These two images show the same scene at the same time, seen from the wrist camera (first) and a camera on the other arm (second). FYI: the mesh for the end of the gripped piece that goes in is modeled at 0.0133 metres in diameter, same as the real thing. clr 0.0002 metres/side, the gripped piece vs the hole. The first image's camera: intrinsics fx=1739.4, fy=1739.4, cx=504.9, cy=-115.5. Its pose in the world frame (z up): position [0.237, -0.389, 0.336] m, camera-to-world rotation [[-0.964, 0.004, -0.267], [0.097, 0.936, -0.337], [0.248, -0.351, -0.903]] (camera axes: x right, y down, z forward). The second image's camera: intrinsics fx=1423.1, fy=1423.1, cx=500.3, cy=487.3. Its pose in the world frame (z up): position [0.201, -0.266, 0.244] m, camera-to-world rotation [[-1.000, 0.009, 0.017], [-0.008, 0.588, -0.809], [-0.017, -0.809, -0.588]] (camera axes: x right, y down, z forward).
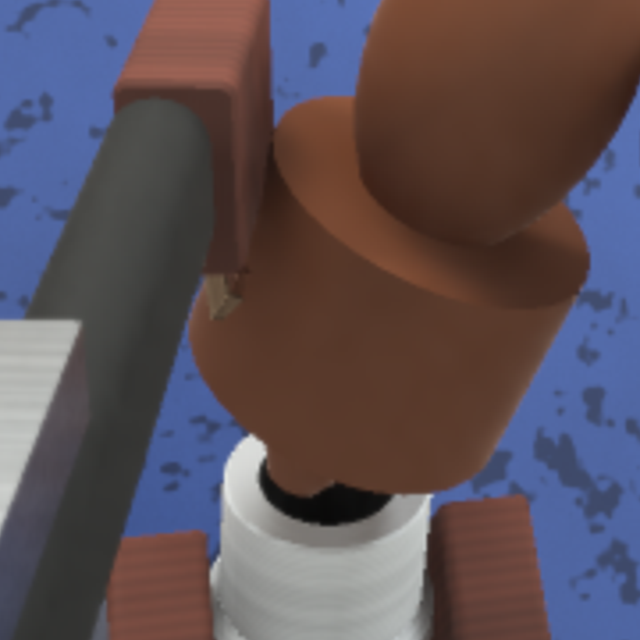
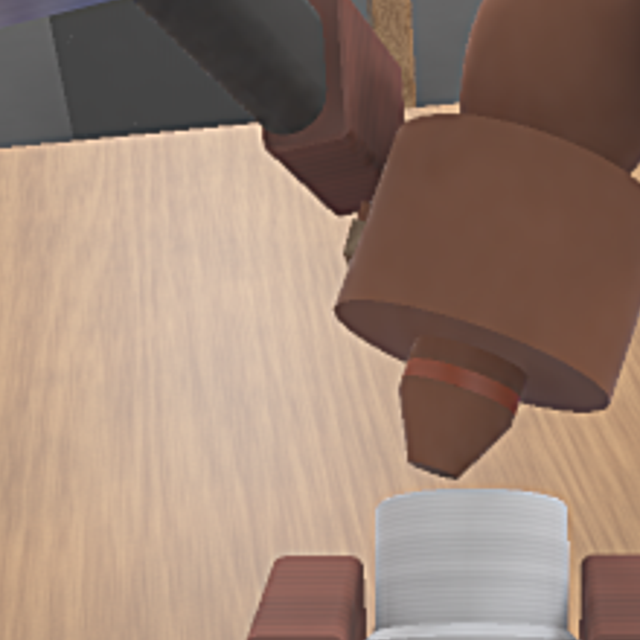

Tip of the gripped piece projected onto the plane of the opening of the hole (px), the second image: (433, 501)
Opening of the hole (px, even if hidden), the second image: (471, 506)
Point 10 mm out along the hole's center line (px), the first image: (334, 396)
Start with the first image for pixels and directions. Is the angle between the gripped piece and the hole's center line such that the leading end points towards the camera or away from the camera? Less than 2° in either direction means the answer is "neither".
neither
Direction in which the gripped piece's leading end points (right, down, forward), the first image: [-0.41, 0.86, 0.30]
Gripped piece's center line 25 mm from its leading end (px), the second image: (504, 263)
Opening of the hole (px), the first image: (328, 476)
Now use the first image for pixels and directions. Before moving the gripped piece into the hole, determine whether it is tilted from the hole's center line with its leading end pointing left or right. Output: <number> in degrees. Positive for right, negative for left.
-19
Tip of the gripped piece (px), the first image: (295, 474)
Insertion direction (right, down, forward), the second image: [0.01, 0.98, -0.20]
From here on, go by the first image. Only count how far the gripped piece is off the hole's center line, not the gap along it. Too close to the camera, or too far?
Too close.
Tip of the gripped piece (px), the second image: (433, 470)
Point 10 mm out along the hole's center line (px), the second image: (471, 420)
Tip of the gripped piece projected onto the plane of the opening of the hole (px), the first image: (293, 501)
